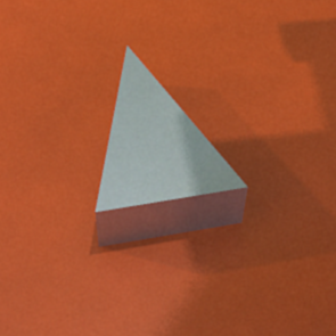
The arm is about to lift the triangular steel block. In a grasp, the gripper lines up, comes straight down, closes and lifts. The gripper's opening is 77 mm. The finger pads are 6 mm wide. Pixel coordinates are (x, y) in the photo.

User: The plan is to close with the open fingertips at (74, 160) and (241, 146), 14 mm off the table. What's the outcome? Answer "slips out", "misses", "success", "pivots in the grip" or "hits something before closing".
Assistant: success
